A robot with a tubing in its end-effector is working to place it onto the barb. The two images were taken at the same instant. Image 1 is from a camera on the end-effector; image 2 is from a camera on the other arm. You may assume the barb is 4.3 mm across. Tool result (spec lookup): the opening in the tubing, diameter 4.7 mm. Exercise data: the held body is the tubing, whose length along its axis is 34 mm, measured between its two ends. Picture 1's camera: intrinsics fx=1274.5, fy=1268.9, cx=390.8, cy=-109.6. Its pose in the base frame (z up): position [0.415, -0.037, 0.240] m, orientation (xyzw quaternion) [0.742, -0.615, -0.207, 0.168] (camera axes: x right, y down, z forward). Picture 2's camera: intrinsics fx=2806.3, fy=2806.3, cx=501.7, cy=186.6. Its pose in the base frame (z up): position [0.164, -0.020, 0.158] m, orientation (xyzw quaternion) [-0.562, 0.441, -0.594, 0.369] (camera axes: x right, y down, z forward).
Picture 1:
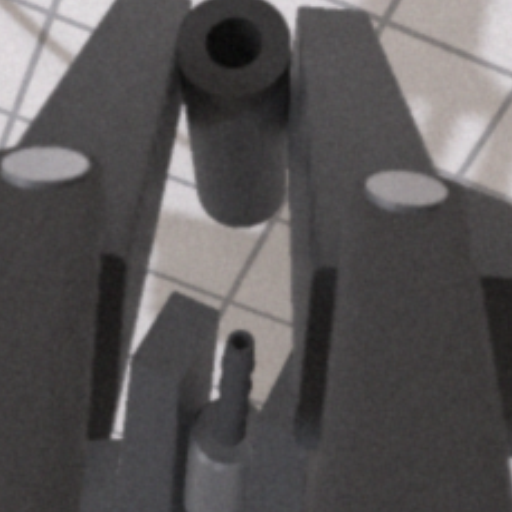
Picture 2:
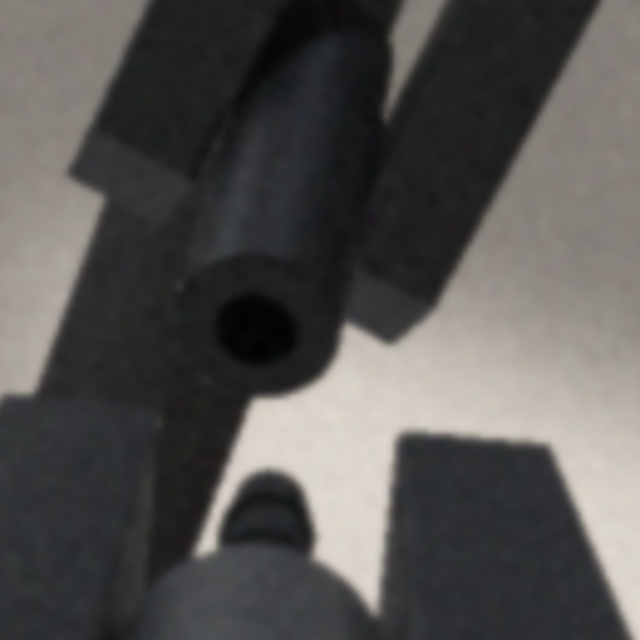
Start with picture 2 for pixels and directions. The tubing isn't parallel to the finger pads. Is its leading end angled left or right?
Right
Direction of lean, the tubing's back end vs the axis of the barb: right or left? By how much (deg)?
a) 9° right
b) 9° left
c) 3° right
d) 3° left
c
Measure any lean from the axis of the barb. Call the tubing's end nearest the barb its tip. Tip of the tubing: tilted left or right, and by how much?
Left by 3°
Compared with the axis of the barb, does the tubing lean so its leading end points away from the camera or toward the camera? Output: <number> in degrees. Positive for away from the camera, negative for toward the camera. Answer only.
19
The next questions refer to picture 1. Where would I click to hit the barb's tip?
(240, 341)
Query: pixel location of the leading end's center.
(242, 185)
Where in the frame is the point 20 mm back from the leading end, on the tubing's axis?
(237, 111)
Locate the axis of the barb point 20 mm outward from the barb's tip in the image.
(253, 241)
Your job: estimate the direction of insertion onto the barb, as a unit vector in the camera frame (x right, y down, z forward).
[-0.14, 0.77, 0.62]
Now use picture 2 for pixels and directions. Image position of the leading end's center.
(256, 330)
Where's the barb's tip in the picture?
(270, 504)
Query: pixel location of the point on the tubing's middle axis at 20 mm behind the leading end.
(298, 159)
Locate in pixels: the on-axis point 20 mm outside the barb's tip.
(281, 391)
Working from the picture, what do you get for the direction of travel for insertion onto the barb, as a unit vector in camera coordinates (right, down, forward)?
[0.05, 0.18, -0.98]
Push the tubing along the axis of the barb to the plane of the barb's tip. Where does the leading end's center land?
(233, 485)
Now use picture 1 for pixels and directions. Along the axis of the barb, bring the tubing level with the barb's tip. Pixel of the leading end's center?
(224, 341)
